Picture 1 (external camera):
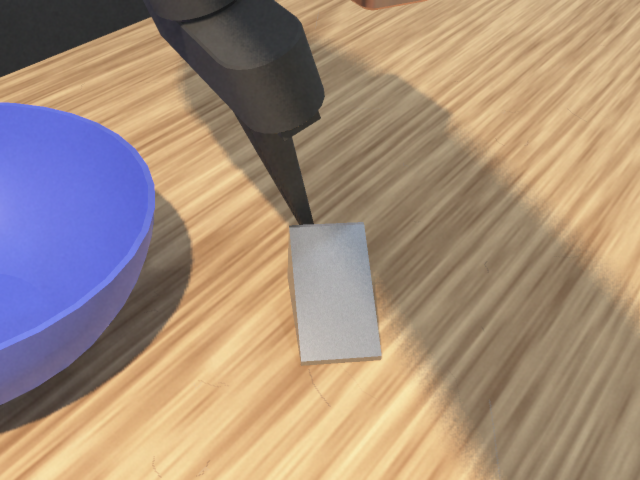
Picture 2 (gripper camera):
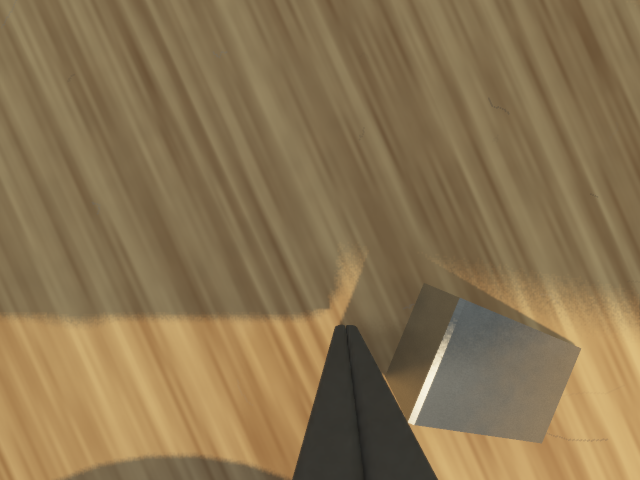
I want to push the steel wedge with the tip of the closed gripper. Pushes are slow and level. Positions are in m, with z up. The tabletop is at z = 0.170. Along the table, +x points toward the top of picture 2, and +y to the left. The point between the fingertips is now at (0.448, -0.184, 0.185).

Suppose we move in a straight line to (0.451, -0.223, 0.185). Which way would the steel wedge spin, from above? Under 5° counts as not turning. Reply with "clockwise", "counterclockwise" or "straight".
clockwise

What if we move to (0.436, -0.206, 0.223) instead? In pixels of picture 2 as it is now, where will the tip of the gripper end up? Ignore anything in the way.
(449, 420)

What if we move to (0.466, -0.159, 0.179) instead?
(277, 278)
